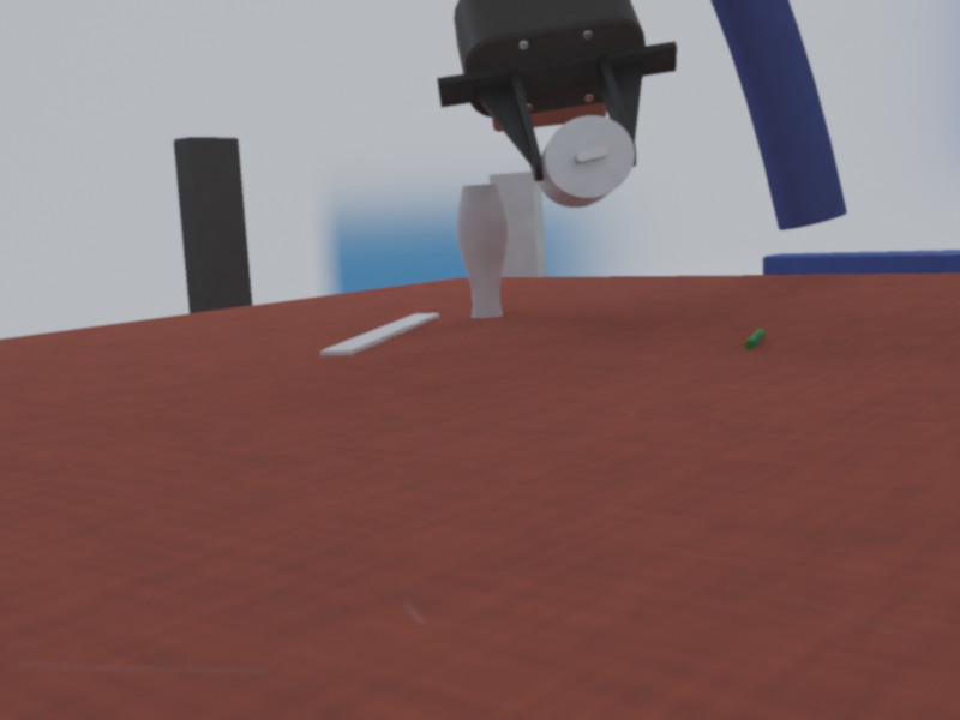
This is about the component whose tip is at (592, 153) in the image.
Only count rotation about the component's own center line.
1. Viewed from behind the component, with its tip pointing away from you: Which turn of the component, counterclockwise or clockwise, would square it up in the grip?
counterclockwise
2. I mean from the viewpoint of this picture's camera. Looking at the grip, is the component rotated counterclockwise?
yes
